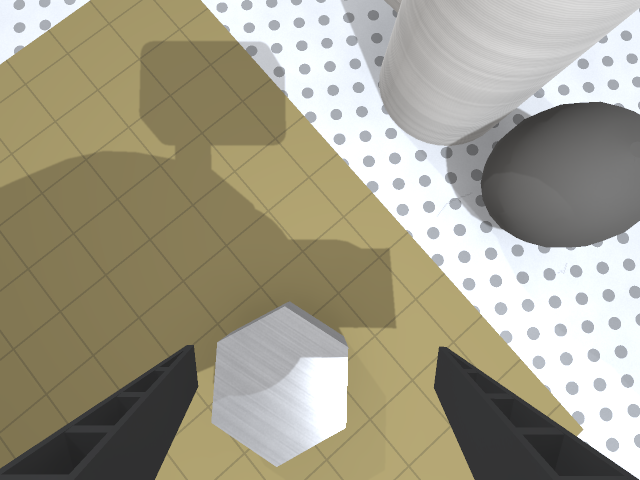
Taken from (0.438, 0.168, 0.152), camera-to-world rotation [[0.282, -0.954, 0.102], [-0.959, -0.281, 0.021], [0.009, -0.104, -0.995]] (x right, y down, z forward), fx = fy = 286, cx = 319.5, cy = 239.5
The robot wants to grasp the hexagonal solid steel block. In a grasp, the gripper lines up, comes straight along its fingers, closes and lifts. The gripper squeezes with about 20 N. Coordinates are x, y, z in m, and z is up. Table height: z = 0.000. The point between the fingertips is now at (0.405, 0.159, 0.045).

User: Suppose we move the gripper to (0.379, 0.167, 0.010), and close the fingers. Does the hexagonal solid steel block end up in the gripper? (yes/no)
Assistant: yes

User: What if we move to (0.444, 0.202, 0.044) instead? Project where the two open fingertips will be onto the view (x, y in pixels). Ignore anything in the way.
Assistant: (124, 230) and (350, 232)

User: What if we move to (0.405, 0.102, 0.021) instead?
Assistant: (342, 384) and (537, 385)

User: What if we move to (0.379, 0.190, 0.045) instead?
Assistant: (89, 412) and (334, 414)
